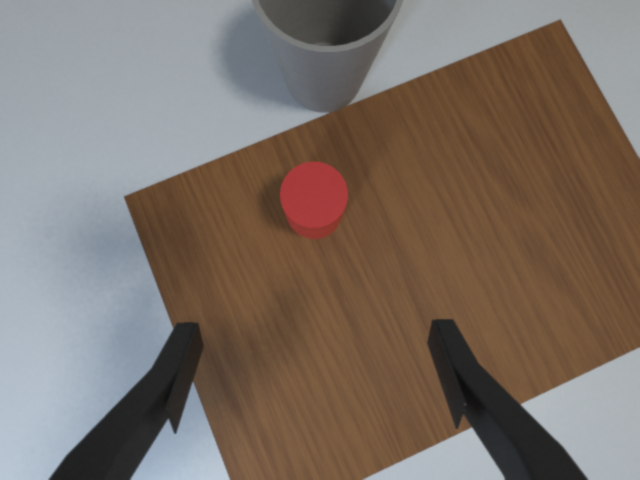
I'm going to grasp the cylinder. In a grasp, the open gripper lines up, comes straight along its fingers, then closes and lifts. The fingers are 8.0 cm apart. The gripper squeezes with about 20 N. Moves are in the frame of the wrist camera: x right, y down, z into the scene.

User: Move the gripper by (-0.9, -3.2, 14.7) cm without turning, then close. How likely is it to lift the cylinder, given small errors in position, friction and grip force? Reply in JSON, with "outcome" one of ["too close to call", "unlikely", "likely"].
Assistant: {"outcome": "unlikely"}

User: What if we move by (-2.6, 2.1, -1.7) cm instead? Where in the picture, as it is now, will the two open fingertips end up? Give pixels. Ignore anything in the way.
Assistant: (97, 416) and (360, 412)

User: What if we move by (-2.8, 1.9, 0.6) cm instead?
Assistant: (128, 383) and (347, 380)
